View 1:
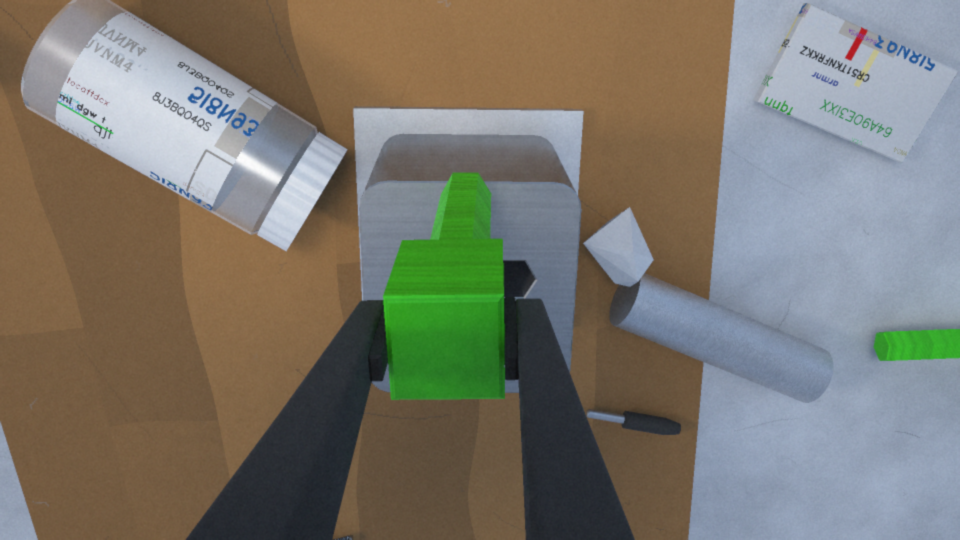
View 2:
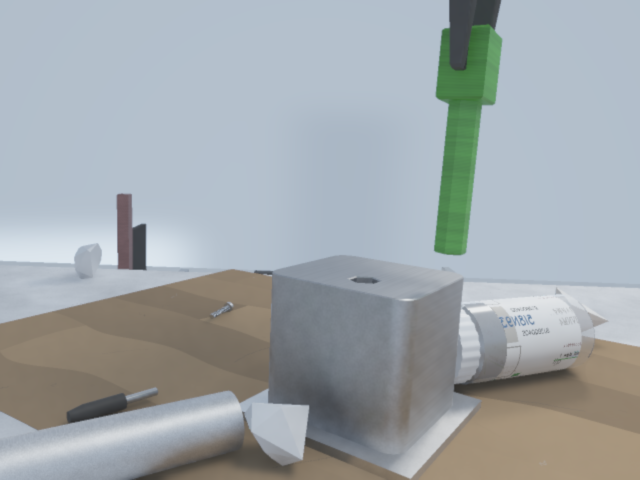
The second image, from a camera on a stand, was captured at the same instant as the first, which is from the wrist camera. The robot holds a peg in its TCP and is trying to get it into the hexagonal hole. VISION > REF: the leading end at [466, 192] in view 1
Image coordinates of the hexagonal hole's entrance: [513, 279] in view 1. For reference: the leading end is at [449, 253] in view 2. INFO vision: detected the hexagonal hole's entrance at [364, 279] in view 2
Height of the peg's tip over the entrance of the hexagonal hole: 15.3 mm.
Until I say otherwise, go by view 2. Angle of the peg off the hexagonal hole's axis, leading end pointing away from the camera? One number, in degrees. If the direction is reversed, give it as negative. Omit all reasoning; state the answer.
-2

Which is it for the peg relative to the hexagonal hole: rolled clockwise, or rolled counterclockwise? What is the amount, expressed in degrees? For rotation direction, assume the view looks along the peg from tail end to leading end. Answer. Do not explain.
2° counterclockwise

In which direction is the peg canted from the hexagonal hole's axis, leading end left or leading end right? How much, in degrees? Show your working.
Leading end at [449, 253]
50 mm back along its center line: [461, 140]
If it were straight, that would be at [459, 140]
The difference has a component of 2.4 px right
At about 2.35 px/mm, that's 2.4 / 2.35 = 1.0 mm
Its tail end leans asin(1.0 / 50) = 1° that way, so its leading end points left
Answer: 1° left
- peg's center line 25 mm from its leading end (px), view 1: [462, 220]
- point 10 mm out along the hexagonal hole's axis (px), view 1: [515, 292]
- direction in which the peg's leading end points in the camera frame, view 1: [0.02, -0.37, 0.93]
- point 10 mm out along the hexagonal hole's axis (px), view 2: [366, 258]
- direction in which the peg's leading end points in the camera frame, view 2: [-0.07, 0.99, 0.12]
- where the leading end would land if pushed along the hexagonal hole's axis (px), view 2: [446, 286]
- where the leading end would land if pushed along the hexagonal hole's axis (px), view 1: [465, 178]

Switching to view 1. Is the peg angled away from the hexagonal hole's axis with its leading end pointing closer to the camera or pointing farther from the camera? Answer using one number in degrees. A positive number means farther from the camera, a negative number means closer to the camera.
0
